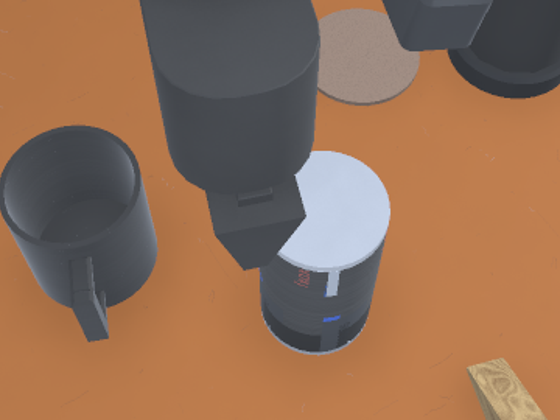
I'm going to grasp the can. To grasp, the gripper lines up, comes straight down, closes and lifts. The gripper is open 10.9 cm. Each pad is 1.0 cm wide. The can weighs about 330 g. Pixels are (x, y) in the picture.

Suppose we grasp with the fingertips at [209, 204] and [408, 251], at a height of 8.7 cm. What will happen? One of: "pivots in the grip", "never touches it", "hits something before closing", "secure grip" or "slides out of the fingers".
secure grip
